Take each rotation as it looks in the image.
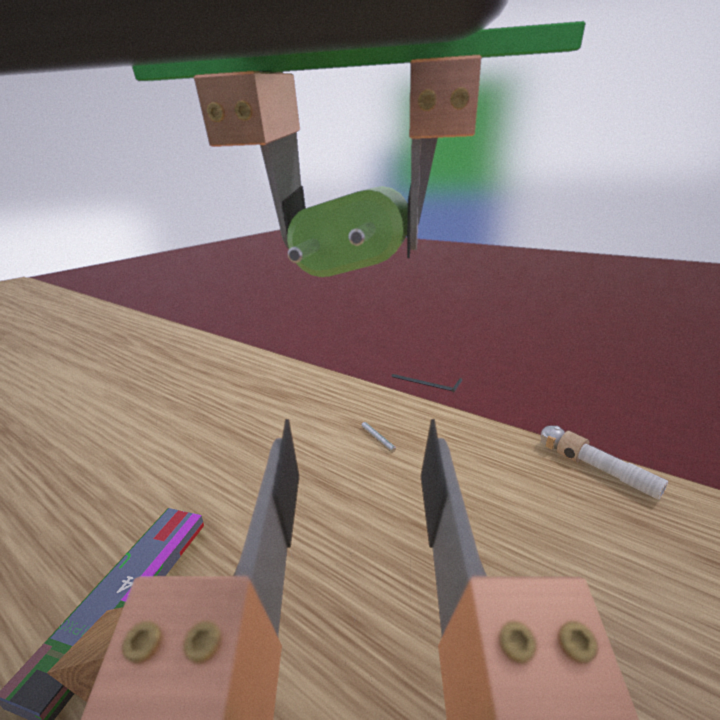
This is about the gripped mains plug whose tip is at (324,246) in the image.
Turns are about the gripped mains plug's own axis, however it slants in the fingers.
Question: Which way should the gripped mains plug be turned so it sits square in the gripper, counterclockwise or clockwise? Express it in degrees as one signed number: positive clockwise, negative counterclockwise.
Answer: 15
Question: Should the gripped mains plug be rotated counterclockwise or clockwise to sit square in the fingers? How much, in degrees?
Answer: 15° clockwise
